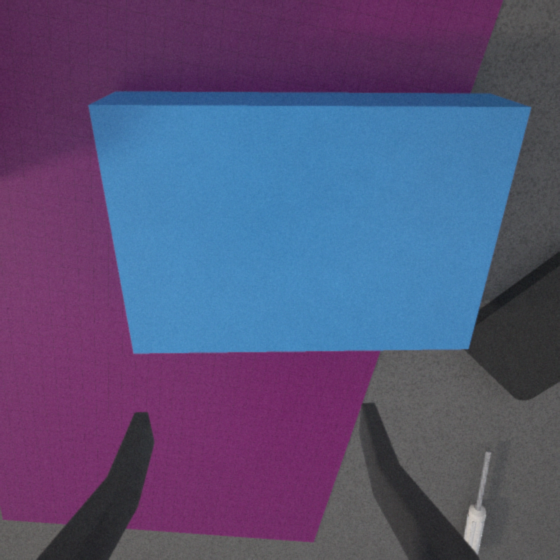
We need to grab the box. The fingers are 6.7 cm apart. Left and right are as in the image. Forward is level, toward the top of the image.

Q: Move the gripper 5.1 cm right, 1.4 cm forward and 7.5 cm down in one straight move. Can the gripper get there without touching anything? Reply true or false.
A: true

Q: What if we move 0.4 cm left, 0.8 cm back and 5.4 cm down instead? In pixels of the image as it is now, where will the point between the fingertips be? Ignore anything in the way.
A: (249, 342)

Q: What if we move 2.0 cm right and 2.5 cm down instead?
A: (310, 370)
